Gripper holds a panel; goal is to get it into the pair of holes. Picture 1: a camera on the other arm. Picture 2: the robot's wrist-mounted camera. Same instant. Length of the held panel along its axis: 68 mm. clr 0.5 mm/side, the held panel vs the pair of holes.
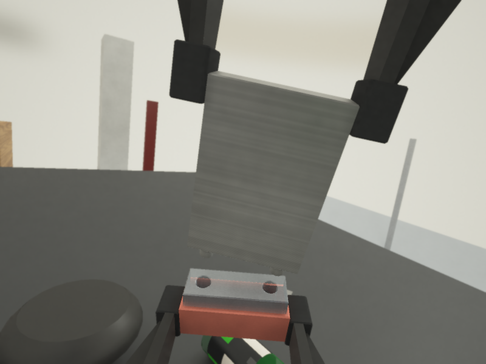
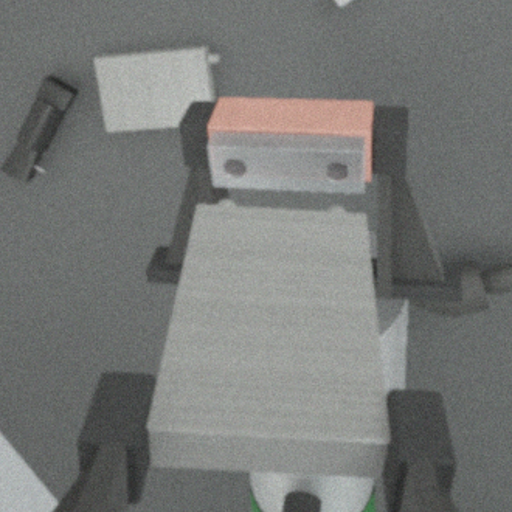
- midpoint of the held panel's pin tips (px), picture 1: (240, 263)
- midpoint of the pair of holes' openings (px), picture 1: (236, 284)
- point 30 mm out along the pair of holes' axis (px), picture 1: (241, 228)
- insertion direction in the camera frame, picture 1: [-0.07, 0.88, 0.47]
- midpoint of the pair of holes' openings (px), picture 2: (285, 170)
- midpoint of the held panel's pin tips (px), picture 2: (281, 209)
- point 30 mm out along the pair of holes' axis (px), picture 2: (267, 246)
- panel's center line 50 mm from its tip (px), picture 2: (272, 368)
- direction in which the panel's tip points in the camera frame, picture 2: [0.02, -0.49, 0.87]
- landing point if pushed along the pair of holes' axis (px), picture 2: (289, 176)
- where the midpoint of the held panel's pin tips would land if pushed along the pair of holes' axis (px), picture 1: (238, 288)
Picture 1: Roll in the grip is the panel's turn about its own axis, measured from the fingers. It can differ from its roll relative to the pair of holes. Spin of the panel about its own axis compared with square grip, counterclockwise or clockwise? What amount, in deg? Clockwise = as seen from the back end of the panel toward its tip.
0°
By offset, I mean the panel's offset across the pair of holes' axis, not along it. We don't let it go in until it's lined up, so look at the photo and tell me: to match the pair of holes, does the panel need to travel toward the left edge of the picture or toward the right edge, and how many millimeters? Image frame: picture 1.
Toward the left edge, 1.0 mm
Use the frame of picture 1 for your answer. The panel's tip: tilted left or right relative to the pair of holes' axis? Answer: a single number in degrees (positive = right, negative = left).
-7
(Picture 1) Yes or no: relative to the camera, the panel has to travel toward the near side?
No
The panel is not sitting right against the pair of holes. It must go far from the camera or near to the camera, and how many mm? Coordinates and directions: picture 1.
Far from the camera, by 1.9 mm.
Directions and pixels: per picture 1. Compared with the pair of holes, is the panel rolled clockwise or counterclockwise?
clockwise
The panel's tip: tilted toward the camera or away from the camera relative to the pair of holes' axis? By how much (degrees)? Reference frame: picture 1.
toward, 2°
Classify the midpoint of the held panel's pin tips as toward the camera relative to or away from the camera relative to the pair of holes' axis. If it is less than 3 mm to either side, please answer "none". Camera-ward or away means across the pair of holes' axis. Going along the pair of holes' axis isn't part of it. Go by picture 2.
none
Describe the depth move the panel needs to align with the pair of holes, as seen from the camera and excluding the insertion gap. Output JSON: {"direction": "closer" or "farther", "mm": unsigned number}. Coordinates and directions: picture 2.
{"direction": "closer", "mm": 1.6}
